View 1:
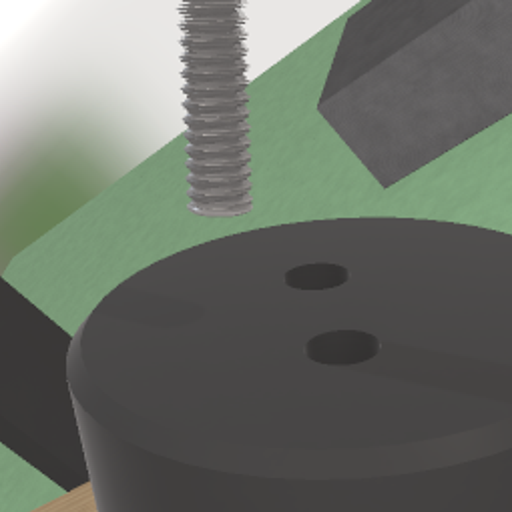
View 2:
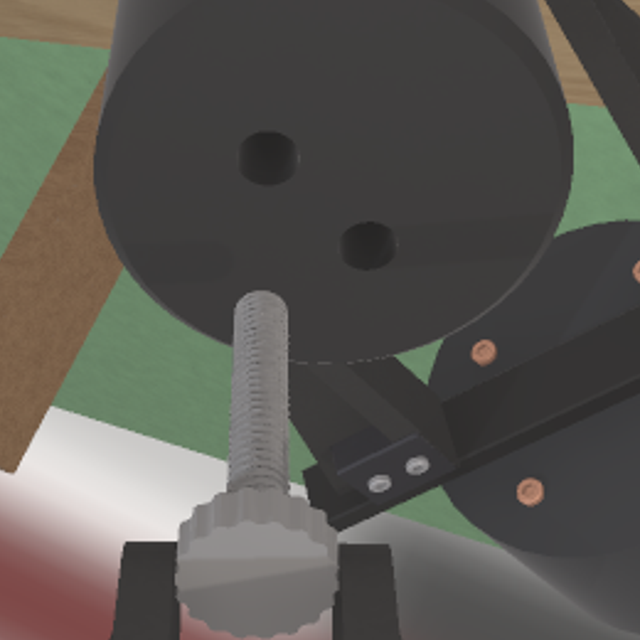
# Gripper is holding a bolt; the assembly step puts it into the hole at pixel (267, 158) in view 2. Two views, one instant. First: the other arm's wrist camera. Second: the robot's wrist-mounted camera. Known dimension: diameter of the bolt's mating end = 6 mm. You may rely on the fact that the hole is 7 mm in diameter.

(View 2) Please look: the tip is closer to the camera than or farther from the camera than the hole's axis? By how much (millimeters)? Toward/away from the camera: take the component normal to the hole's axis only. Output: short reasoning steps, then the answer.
View 2: tip at (261, 311), hole at (267, 158)
View 1: tip at (220, 209), hole at (316, 276)
Let g be the gap along the axis, d the offset away from view 2's camera, and s the offset to the right in view 2
s ≈ -0.6 mm
In view 2 it looks 16.3 mm out along the axis: 0.56 g + 0.83 d = 16.3
In view 1 it looks 6.4 mm out along the axis: 0.92 g - 0.31 d - 0.24 s = 6.4
Solving: g = 10.9 mm, d = 12.3 mm
So: farther, 12.3 mm
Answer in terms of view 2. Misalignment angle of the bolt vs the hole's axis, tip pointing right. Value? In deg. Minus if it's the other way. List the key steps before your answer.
Tip at (261, 311)
30 mm back along its center line: (258, 492)
If it were straight, that would be at (259, 520)
The difference has a component of 1.6 px left
At about 10.73 px/mm, that's 1.6 / 10.73 = 0.1 mm
Its rear end leans asin(0.1 / 30) = 0° that way
So: 0
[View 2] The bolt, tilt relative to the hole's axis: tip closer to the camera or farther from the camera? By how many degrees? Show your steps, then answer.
If it were straight, the bolt would be seen about 41° from end-on
It's seen about 33° from end-on
Its rear end leans 41 - 33 = 8° closer to the camera, so its tip points farther from the camera
So: farther, 8°
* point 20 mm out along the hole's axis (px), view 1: (301, 74)
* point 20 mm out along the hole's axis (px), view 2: (267, 276)
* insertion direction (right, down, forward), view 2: [0.00, -0.74, 0.67]
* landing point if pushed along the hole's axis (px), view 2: (261, 249)
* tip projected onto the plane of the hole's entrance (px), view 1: (234, 320)
